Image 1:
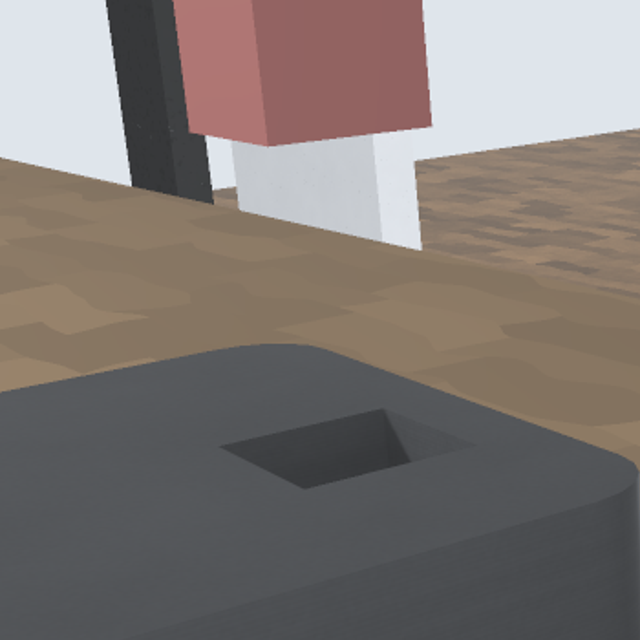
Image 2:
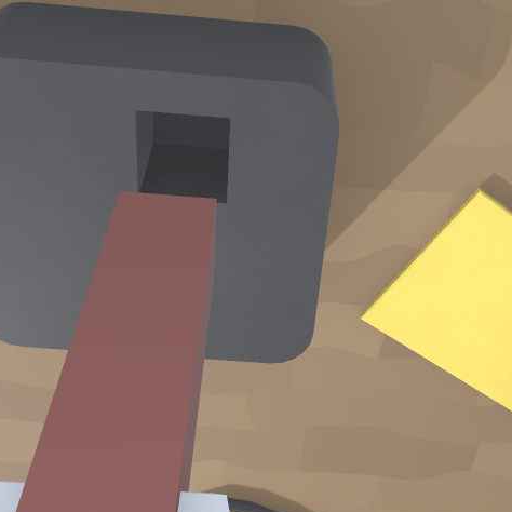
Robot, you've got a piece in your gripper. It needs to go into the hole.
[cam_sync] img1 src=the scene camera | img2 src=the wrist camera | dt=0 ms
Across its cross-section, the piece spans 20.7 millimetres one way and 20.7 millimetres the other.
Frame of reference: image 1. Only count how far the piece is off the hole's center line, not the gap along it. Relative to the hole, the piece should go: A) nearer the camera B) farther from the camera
B
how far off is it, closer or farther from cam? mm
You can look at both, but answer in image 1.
closer, 0.8 mm
